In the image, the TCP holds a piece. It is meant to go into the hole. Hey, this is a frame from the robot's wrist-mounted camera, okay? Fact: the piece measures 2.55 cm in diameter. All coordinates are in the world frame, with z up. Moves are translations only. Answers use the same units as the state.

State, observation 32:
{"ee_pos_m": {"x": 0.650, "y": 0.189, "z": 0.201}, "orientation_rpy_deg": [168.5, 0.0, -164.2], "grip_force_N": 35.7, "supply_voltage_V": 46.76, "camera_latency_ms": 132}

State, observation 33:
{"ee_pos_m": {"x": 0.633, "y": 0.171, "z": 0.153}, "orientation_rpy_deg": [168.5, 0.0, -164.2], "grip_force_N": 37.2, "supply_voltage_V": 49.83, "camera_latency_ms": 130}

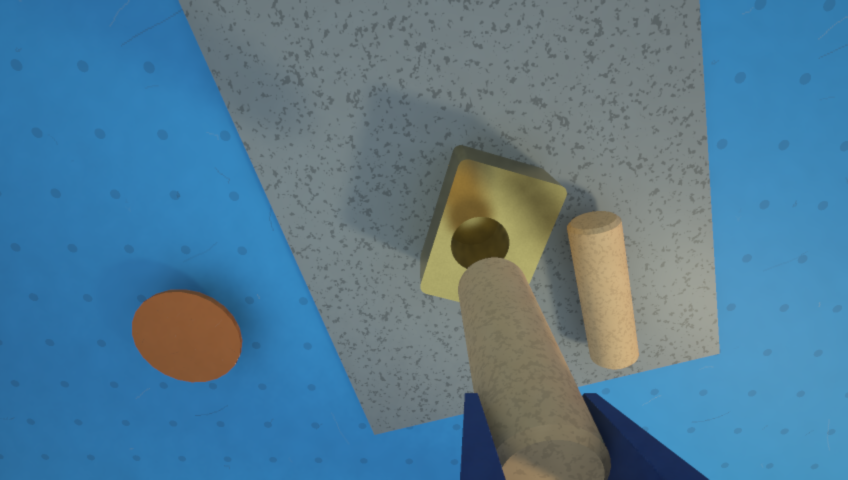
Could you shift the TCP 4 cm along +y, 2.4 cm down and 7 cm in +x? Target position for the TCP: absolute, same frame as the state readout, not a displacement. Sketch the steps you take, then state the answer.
Now at {"x": 0.633, "y": 0.171, "z": 0.153}
Move by {"x": 0.070, "y": 0.040, "z": -0.024}
x: 0.633 + 0.070 = 0.703
y: 0.171 + 0.040 = 0.211
z: 0.153 - 0.024 = 0.129
Answer: {"x": 0.703, "y": 0.211, "z": 0.129}
